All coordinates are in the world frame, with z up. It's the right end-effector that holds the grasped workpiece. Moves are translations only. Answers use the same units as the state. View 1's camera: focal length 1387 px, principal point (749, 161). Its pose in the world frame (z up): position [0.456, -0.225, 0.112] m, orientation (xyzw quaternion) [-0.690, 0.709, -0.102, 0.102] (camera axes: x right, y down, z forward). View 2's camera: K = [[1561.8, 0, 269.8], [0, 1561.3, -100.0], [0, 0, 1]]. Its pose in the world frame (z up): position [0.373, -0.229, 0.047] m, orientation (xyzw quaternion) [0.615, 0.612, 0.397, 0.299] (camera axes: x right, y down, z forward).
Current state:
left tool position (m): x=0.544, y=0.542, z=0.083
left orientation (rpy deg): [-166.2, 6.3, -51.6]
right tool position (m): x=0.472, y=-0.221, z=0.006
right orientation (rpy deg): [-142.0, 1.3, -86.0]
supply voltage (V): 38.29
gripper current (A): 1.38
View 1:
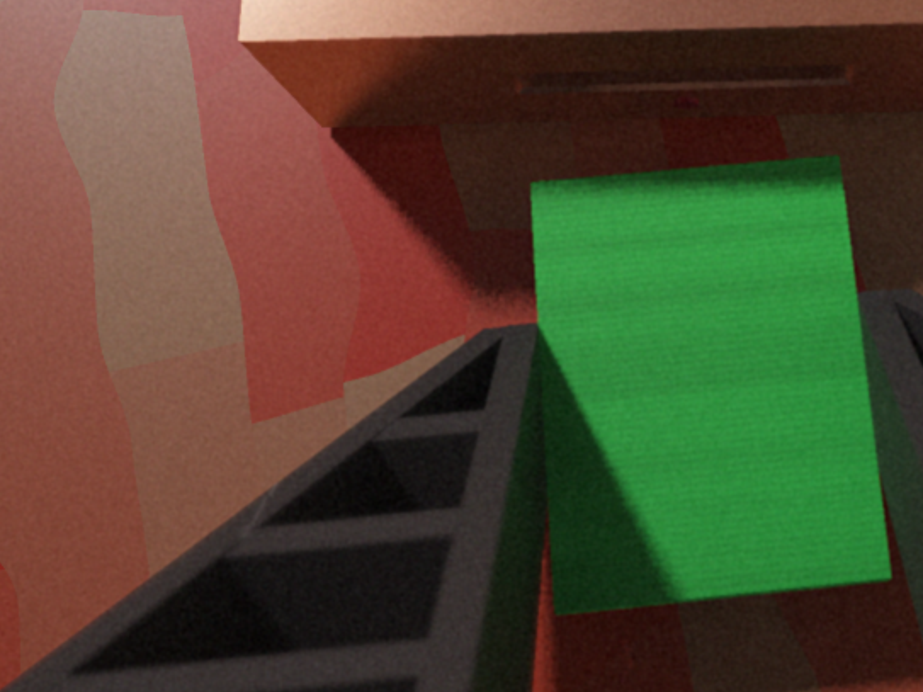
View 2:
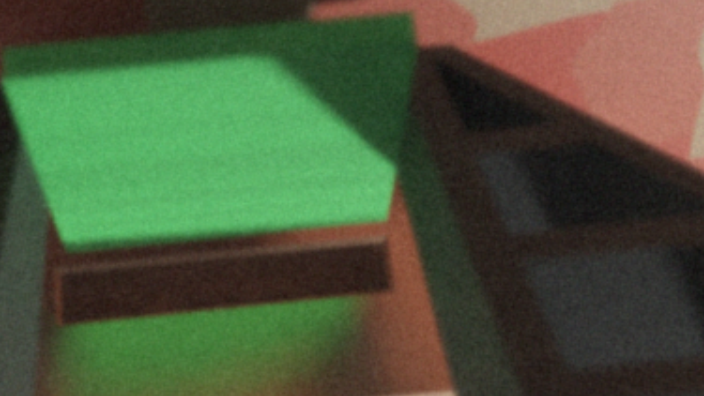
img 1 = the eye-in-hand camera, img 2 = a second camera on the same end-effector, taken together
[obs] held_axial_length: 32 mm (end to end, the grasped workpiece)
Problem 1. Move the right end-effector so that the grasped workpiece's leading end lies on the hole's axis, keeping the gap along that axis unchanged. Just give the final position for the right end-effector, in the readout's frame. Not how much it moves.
x=0.472, y=-0.221, z=0.008
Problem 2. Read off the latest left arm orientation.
[-166.2, 6.3, -51.6]
